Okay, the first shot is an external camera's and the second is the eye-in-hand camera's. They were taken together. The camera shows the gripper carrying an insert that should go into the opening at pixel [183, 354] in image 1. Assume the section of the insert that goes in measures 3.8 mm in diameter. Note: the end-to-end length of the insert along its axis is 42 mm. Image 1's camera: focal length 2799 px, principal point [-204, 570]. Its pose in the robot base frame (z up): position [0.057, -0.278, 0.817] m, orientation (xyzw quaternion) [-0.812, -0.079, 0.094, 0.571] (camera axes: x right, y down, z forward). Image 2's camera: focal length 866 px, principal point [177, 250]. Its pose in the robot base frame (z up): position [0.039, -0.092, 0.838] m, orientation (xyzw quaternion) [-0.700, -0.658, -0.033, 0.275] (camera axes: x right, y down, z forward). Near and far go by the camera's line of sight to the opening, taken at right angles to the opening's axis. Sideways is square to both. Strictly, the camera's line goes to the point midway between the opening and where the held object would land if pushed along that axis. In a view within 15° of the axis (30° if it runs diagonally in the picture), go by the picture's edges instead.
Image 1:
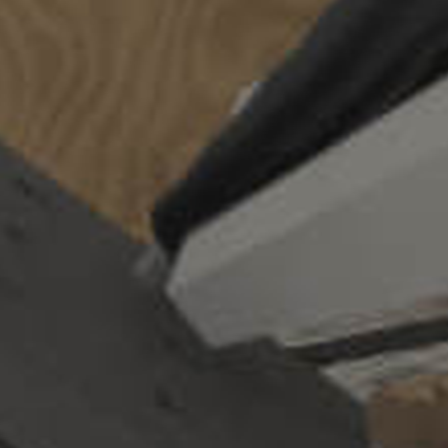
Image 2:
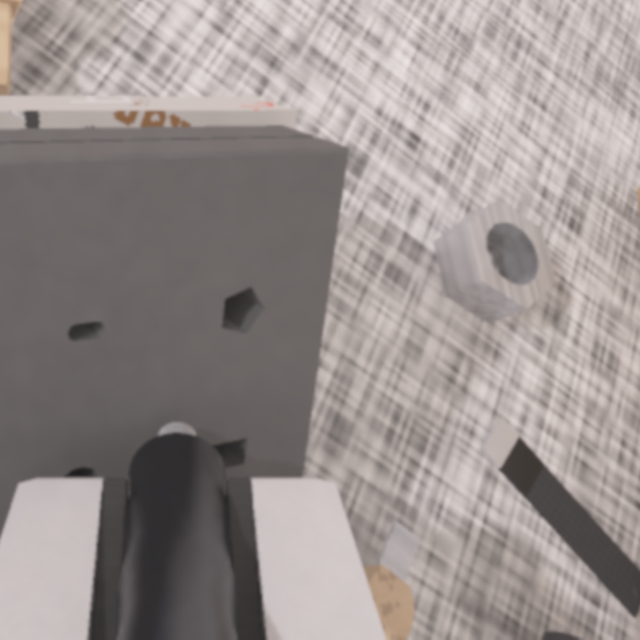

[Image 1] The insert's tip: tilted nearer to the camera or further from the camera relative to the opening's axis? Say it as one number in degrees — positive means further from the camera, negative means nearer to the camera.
27
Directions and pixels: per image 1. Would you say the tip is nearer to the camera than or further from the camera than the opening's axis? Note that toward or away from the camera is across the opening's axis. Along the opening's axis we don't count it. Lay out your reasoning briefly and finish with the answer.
Image 1: tip at [154, 281], opening at [183, 354]
Image 2: tip at [177, 438], opening at [78, 487]
Let g be the gap along the axis, d the offset away from image 1's camera, and s the offset to the right in image 1
s ≈ -5.4 mm
In image 1 it looks 3.3 mm out along the axis: 0.98 g + 0.22 d = 3.3
In image 2 it looks 10.1 mm across the axis (right is positive): 0.78 d - 0.62 s = 10.1
Solving: g = 1.4 mm, d = 8.7 mm
So: Further
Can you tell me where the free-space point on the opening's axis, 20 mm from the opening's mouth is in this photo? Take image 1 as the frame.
[343, 150]
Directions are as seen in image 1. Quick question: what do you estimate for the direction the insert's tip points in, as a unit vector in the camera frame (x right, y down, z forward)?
[-0.44, 0.51, 0.74]
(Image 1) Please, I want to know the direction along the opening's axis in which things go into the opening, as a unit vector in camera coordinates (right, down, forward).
[-0.56, 0.75, 0.35]
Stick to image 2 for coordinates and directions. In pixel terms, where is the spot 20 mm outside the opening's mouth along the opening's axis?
[176, 630]
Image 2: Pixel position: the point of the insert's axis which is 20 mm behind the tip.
[177, 578]
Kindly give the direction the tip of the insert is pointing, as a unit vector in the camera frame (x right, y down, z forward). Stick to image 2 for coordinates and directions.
[0.00, -0.31, 0.95]
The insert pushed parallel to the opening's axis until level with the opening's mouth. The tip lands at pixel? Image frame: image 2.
[170, 431]
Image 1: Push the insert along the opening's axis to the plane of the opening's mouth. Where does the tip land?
[144, 295]
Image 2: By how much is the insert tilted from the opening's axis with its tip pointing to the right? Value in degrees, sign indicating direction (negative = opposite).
22
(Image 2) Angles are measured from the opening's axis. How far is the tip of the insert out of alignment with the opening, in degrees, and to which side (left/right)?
22 degrees, right
